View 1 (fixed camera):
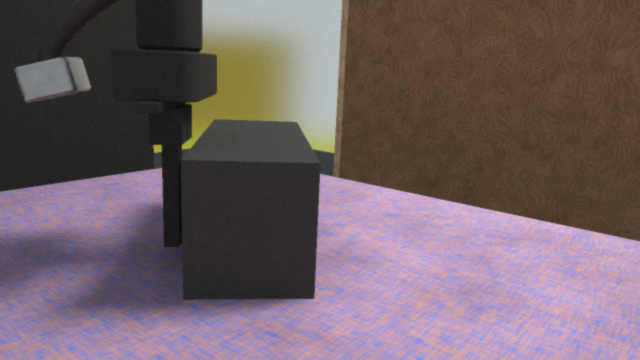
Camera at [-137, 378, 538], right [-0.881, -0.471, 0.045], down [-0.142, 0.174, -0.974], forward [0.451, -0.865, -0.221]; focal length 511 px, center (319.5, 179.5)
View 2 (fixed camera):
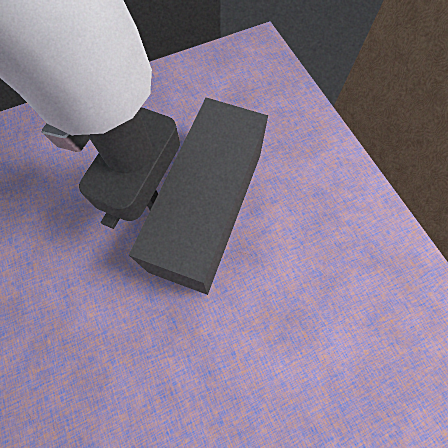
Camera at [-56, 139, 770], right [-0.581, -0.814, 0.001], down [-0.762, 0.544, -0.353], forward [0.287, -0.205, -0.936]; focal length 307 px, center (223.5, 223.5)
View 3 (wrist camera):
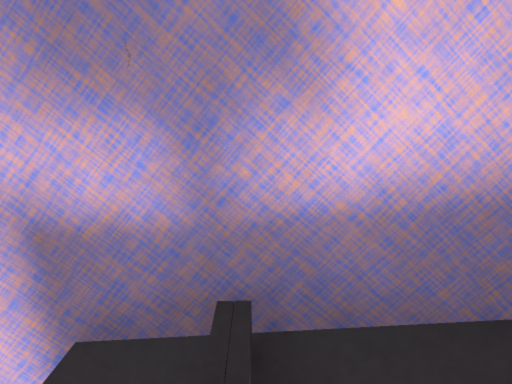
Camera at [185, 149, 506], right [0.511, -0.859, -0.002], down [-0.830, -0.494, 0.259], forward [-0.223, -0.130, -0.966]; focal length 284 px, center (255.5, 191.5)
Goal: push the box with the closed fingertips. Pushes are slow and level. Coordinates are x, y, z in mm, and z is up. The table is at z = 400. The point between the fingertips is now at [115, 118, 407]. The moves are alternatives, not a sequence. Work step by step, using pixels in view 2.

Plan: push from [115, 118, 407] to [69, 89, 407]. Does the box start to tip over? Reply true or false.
Center of mass: [206, 196]
Path: [159, 213] to [198, 228]
The push is 7 mm up, and the edge of the base is 41 mm past the center of mass.
Tipping takes table friction over about 5.9, and most tables have less.
Answer: false

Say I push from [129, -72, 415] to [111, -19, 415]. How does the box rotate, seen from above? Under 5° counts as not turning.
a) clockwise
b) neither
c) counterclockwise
Center of mass: [206, 196]
Path: [269, 130] to [246, 158]
Looking along the push, its line passes 1 mm left of the center of mass.
That leaves almost no lever to turn it.
Answer: b

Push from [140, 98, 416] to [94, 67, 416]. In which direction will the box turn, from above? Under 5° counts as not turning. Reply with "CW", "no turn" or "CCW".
Center of mass: [206, 196]
Path: [161, 187] to [200, 201]
Looking along the push, its line passes 2 mm left of the center of mass.
That leaves almost no lever to turn it.
Answer: no turn
